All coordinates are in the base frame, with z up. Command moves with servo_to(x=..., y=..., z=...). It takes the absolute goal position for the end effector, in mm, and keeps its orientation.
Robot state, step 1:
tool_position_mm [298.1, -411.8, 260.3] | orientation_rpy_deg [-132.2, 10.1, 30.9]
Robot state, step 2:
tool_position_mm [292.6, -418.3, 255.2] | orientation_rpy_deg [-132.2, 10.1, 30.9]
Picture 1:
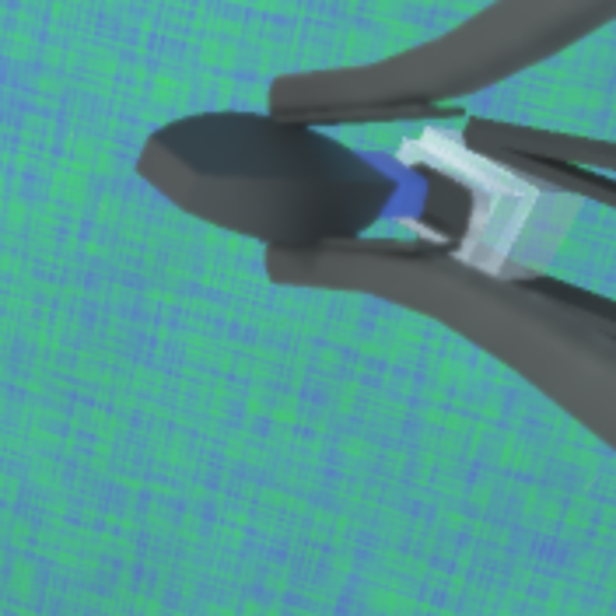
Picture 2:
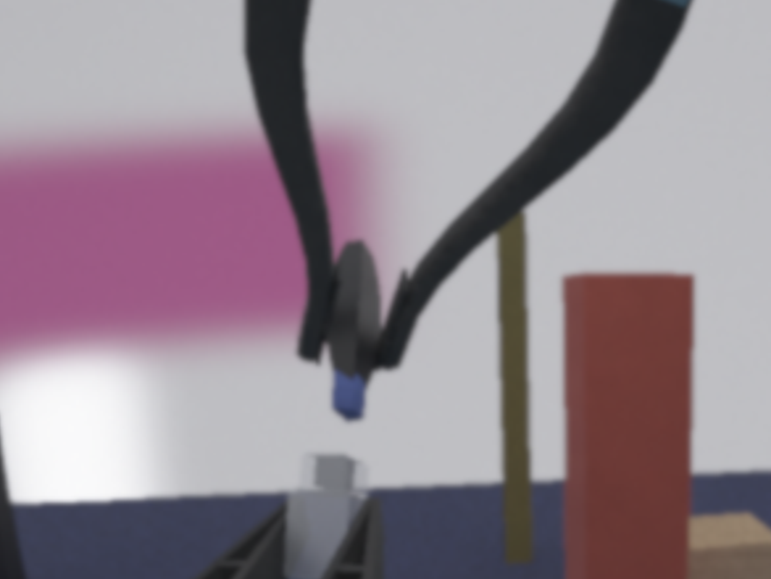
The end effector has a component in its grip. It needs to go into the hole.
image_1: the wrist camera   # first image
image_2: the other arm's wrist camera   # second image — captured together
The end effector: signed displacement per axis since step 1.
[-5.5, -6.5, -5.1]

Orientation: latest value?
[-132.2, 10.1, 30.9]

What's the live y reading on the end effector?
-418.3 mm
